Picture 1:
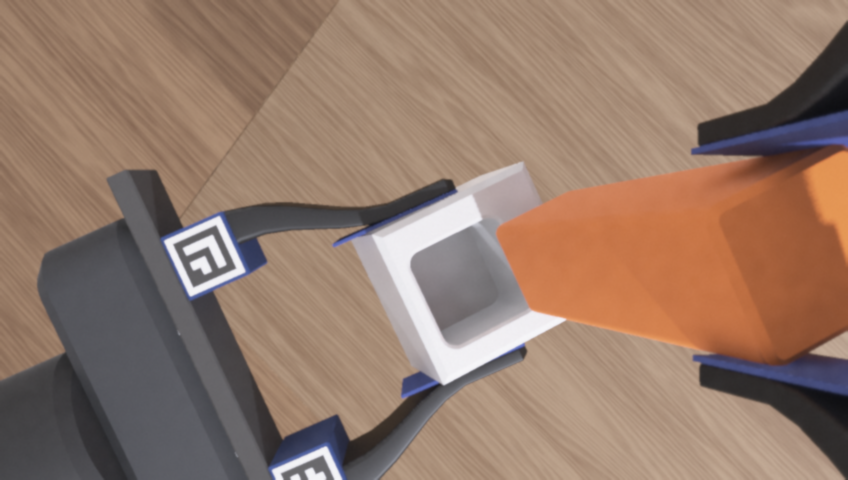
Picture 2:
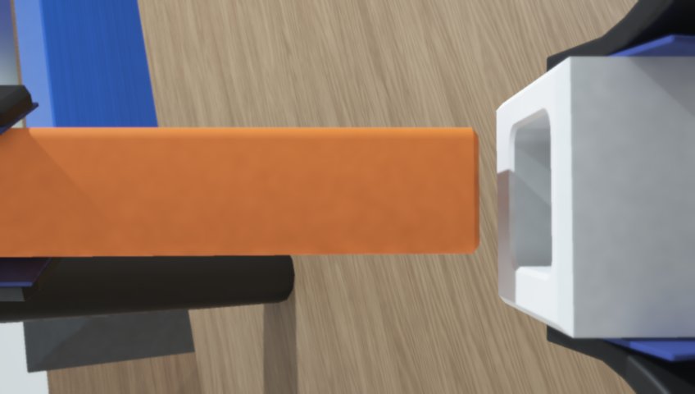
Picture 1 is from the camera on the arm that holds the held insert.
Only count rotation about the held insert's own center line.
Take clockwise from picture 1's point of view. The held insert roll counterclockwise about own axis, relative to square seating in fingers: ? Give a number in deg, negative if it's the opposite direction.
26
